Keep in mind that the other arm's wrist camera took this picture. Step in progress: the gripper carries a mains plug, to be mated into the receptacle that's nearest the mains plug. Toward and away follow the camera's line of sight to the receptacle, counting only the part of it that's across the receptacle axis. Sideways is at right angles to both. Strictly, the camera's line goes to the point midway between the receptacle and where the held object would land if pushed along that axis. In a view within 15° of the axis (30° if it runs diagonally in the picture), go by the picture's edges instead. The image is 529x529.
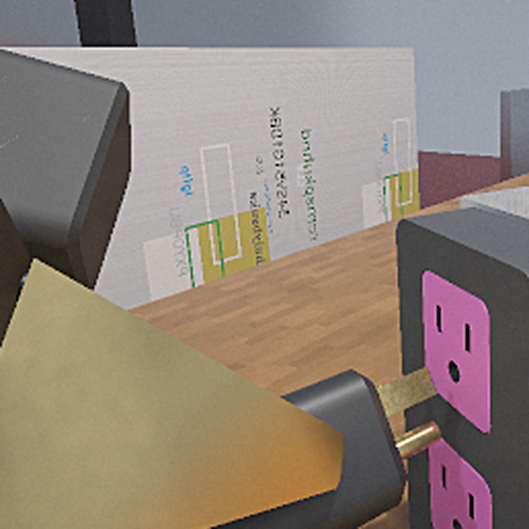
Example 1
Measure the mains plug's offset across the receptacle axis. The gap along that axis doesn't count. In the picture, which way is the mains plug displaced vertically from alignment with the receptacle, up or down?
Down
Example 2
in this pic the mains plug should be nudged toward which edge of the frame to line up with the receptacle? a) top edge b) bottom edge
a
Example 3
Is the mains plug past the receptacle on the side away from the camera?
Yes
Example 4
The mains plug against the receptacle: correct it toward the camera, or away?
toward the camera
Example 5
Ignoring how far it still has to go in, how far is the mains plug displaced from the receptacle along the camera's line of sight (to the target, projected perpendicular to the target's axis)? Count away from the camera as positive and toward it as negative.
+6.4 mm
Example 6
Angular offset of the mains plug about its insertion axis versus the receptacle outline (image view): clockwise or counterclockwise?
counterclockwise
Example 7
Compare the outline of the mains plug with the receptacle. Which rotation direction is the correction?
Clockwise
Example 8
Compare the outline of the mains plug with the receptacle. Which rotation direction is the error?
Counterclockwise
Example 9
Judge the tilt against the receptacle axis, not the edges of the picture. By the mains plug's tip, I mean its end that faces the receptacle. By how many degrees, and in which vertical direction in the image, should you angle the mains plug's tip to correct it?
5° down
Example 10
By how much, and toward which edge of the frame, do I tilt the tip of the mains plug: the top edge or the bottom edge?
5° toward the bottom edge
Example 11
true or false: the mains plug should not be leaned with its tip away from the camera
true
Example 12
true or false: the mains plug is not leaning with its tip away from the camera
false
